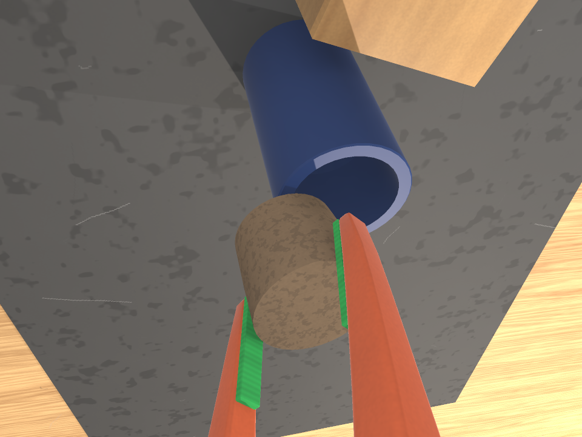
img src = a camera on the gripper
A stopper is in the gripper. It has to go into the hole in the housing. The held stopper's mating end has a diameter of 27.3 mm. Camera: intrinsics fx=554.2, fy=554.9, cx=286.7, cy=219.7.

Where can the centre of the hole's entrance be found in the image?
(345,198)
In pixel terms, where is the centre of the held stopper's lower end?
(284,234)
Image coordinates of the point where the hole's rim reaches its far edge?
(353,231)
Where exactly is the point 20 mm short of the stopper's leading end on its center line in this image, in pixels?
(311,293)
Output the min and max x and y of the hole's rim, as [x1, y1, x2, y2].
[290, 156, 398, 235]
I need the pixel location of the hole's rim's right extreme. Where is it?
(398,181)
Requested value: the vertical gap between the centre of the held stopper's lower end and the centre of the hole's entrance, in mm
4.0 mm
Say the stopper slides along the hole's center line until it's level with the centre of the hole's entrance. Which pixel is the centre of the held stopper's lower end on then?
(281,222)
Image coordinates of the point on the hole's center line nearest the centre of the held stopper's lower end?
(349,210)
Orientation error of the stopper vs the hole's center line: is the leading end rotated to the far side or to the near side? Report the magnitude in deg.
far side, 4°
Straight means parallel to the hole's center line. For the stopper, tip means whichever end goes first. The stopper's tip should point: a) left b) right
b
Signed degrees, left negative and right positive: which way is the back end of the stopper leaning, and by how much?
+7°
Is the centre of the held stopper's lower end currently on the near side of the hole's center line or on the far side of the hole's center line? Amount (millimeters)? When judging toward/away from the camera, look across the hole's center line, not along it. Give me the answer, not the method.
far side, 1.2 mm
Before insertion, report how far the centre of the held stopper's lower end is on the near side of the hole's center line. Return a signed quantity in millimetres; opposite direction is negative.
-1.2
